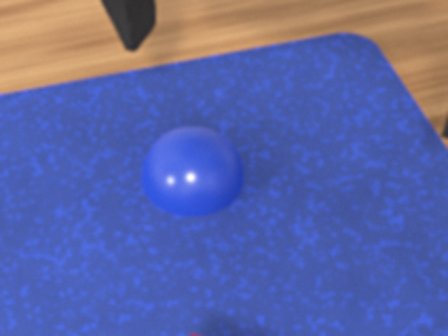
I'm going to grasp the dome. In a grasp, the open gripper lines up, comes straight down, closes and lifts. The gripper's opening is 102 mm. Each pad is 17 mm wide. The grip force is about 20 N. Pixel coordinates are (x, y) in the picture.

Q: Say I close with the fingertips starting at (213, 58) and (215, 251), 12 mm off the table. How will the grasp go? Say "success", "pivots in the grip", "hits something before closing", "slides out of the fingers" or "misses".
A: slides out of the fingers
